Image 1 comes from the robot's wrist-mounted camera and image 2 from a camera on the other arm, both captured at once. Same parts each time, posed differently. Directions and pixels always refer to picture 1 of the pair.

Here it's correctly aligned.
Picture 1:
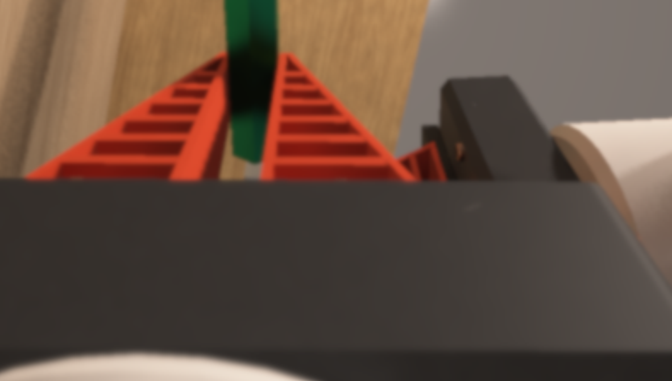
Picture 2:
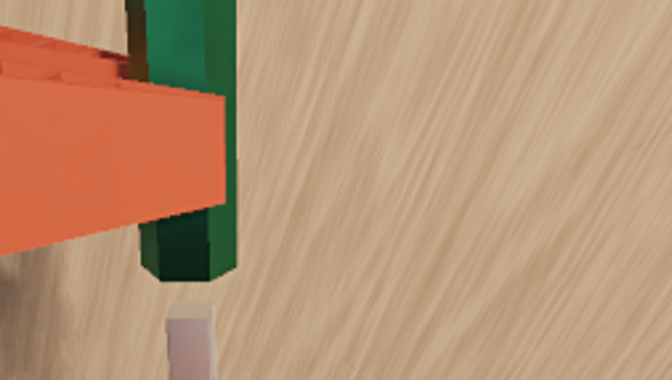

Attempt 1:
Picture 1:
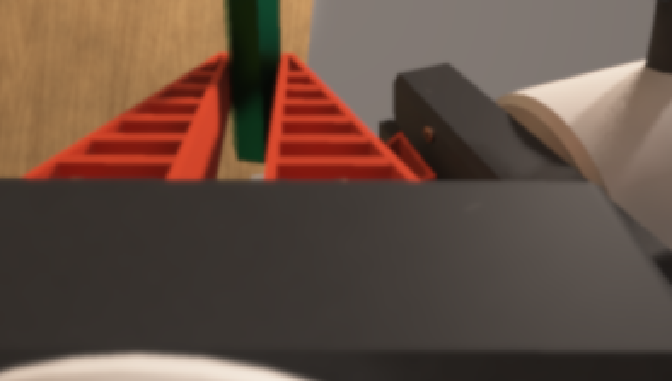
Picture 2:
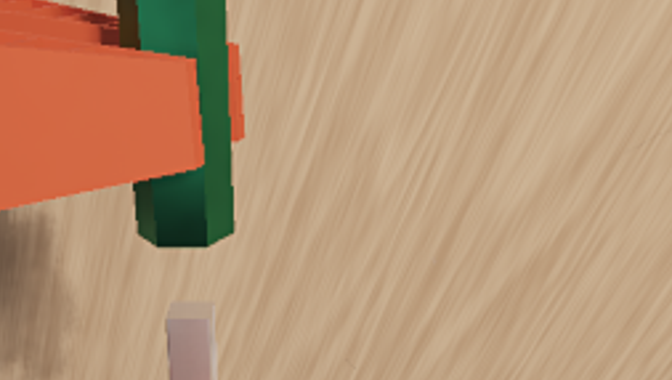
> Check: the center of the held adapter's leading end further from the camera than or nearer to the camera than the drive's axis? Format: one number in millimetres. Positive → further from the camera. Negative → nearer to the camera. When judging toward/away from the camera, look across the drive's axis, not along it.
-0.7
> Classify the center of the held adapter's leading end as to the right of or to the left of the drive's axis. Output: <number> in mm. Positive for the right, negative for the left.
-1.3
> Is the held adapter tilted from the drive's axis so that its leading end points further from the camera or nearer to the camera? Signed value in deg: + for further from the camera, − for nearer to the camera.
2
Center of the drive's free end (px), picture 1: [264, 181]
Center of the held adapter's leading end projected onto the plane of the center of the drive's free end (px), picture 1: [259, 183]
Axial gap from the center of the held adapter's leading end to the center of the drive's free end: 10.5 mm

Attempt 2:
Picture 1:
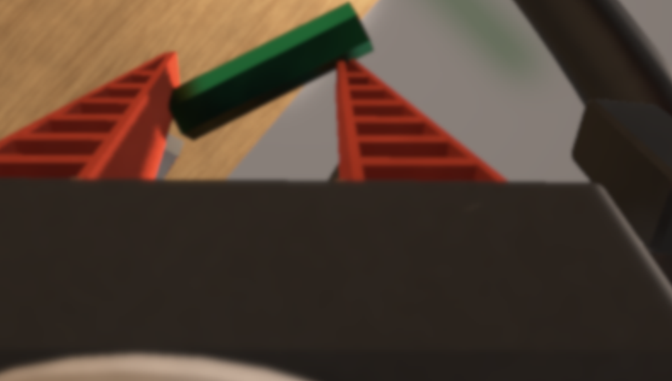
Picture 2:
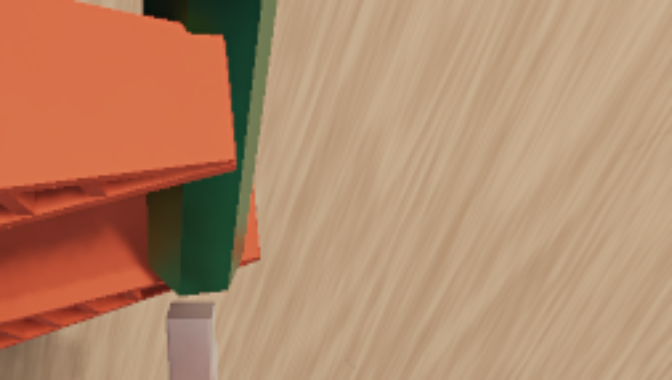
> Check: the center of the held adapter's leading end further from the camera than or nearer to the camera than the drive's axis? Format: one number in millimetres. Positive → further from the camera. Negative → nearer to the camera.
0.7
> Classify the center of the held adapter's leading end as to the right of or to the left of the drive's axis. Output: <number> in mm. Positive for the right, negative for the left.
-1.3
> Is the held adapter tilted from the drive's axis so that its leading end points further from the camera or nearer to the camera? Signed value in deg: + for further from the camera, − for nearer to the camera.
-11
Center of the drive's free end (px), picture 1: [169, 142]
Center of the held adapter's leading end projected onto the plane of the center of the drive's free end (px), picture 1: [166, 138]
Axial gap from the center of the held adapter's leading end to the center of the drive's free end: 6.9 mm
